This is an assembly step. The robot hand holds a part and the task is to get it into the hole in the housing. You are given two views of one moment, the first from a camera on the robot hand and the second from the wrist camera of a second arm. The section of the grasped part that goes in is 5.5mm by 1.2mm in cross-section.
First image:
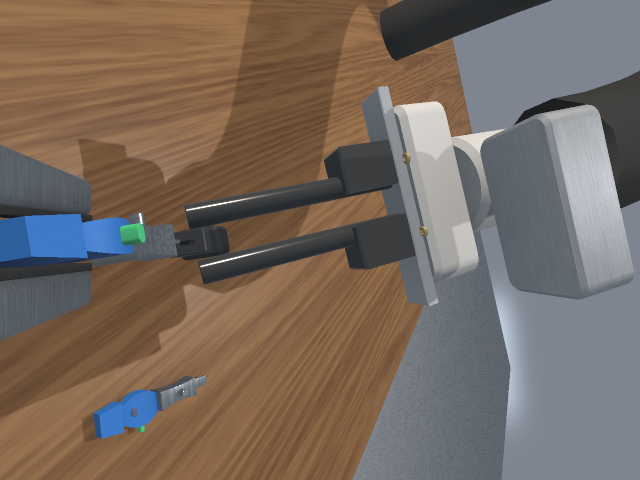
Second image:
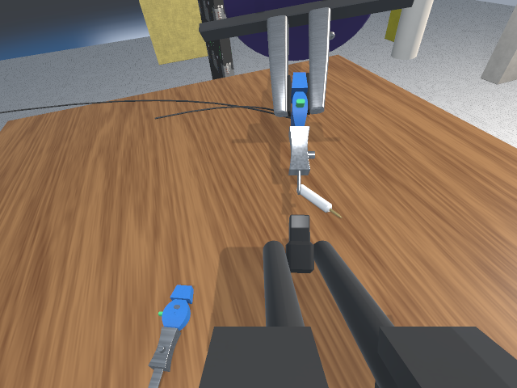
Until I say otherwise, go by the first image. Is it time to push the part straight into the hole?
Yes. It's lined up and straight, so slide it straight in.
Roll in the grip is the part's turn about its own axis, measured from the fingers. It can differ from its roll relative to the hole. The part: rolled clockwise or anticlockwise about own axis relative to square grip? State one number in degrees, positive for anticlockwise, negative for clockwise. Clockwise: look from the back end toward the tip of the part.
9.5
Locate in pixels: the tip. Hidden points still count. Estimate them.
(172, 242)
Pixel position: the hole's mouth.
(186, 242)
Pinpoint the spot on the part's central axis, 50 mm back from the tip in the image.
(41, 242)
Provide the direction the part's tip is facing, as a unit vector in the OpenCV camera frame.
[0.00, 0.00, 1.00]
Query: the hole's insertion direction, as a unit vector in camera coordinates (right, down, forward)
[0.00, 0.00, 1.00]
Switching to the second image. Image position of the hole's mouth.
(298, 216)
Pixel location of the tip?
(299, 193)
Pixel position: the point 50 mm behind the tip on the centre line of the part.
(298, 95)
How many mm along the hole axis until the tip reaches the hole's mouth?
10.4 mm
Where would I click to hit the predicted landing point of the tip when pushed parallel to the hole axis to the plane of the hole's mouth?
(299, 216)
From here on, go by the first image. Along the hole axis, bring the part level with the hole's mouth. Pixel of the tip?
(186, 242)
